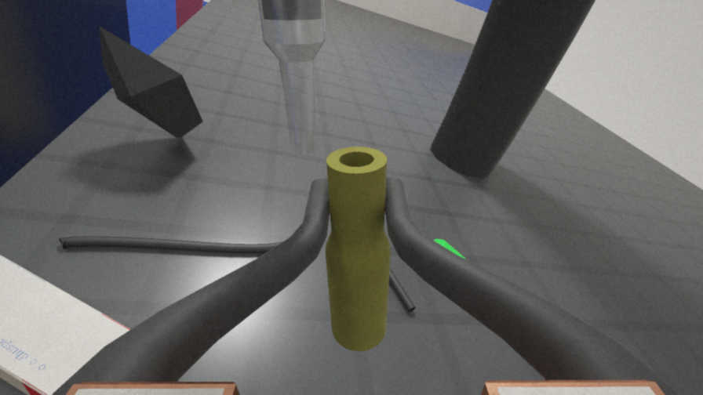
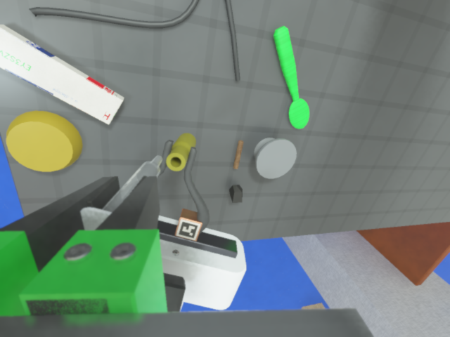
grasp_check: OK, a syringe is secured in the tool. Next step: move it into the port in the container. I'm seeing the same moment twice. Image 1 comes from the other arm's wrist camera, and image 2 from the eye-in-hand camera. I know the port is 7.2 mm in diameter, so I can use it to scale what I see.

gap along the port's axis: 3 mm

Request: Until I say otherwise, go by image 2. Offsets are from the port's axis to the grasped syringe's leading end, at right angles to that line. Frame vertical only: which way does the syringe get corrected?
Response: Toward the bottom

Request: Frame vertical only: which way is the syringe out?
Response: Toward the top
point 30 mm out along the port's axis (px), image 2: (165, 180)
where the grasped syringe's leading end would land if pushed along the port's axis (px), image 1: (304, 160)
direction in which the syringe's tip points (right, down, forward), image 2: [-0.02, -0.34, 0.94]
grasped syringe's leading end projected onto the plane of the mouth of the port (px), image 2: (159, 157)
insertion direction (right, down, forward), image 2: [0.00, -0.35, 0.94]

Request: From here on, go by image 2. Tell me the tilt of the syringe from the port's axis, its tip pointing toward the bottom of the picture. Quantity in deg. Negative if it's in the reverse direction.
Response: 0.5
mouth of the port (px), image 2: (175, 162)

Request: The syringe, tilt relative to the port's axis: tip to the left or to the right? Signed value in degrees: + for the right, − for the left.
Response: -1.4

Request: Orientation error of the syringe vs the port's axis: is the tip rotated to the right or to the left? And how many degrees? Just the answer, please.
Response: 1.4° left
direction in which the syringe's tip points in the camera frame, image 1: [0.00, 0.85, 0.53]
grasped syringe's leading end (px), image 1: (303, 149)
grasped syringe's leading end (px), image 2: (158, 159)
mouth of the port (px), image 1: (356, 159)

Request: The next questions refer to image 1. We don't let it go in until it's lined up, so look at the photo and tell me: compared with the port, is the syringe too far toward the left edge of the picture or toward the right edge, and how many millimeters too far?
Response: Toward the left edge, 11 mm

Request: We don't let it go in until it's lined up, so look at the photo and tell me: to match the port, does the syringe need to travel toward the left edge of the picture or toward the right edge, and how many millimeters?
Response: Toward the right edge, 11 mm
